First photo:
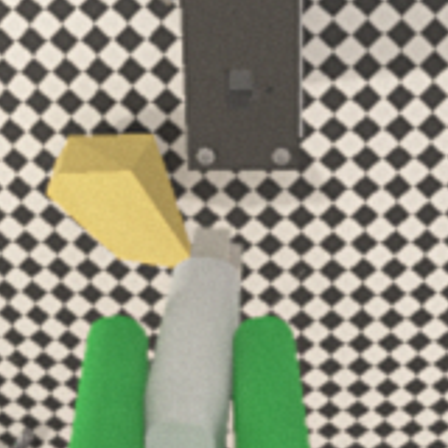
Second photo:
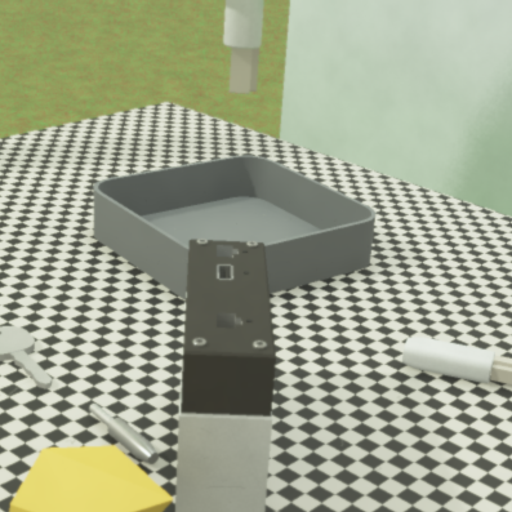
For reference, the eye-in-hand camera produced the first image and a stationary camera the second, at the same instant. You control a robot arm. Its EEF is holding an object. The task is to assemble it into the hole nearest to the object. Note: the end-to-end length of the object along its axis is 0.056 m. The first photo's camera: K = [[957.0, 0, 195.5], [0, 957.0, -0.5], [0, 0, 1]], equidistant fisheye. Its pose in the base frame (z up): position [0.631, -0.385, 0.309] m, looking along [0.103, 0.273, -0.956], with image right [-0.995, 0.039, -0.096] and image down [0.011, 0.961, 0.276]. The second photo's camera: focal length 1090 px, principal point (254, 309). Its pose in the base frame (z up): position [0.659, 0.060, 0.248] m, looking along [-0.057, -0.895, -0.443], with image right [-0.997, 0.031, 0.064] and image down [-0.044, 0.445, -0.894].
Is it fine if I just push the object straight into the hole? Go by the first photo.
No. Roll the object 2° anticlockwise, as seen from its rear end. Then slide it straight in.
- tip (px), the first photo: (213, 253)
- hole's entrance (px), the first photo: (238, 90)
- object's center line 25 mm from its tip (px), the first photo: (200, 330)
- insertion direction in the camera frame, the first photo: [0.10, -0.28, 0.96]
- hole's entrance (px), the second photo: (226, 320)
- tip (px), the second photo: (239, 88)
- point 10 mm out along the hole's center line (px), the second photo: (227, 295)
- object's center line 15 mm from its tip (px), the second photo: (242, 42)
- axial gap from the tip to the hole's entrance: 85.0 mm
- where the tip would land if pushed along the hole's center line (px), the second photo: (225, 320)
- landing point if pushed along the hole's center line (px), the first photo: (238, 90)
